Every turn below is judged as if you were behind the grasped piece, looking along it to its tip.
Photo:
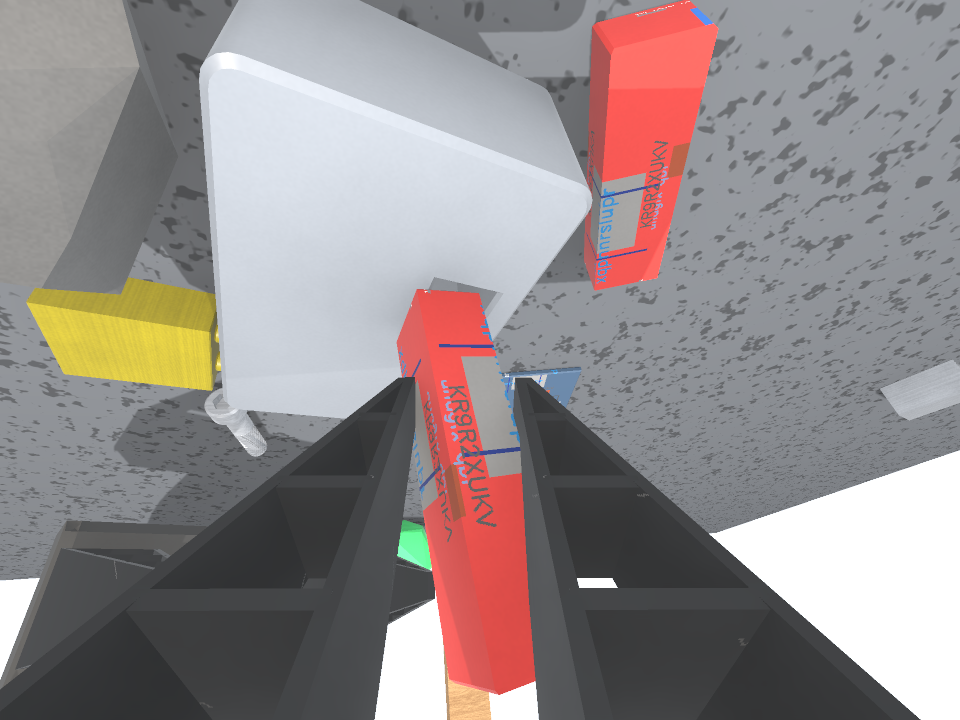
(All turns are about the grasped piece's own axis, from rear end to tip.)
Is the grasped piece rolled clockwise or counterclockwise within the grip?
clockwise

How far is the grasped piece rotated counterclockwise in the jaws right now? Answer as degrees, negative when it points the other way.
-21
